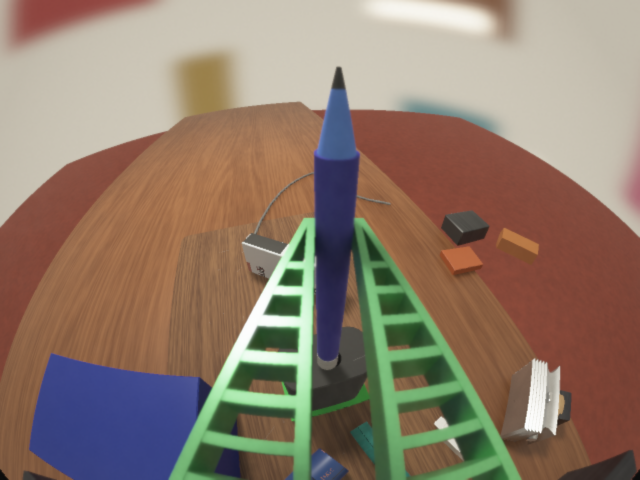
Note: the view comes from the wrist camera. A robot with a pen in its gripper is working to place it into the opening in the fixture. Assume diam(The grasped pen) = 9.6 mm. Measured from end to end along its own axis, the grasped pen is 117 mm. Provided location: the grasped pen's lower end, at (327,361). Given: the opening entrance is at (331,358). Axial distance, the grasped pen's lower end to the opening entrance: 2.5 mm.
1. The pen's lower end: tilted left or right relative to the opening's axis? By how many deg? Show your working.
Lower end at (327,361)
50 mm back along its center line: (330,301)
If it were straight, that would be at (331,304)
The difference has a component of 1.0 px left
At about 3.07 px/mm, that's 1.0 / 3.07 = 0.3 mm
Its top leans asin(0.3 / 50) = 0° that way
=> 0 degrees
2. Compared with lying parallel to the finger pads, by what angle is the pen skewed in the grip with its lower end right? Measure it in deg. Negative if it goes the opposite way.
0
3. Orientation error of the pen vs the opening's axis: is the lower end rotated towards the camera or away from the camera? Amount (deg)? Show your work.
Lower end at (327,361)
50 mm back along its center line: (330,301)
If it were straight, that would be at (331,304)
The difference has a component of 2.8 px away from the camera
At about 2.48 px/mm, that's 2.8 / 2.48 = 1.1 mm
Its top leans asin(1.1 / 50) = 1° that way, so its lower end points towards the camera
=> Towards, 1 degree
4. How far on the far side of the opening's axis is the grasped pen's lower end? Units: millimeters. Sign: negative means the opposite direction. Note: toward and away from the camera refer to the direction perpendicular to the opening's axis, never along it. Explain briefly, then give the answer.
Lower end at (327,361), opening at (331,358)
Gap along the axis ≈ 2.5 mm
Pushed straight in, it lands at (327,363)
Its miss has a component of 5.5 px towards the camera
Scale that way ≈ 1.79 px/mm
Offset = 5.5 / 1.79 = 3.1 mm
=> -3.1
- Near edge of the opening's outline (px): (330,367)
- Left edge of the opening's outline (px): (321,357)
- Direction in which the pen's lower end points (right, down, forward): [0.00, 0.80, 0.60]
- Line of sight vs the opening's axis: 23 degrees
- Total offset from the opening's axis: 3.6 mm
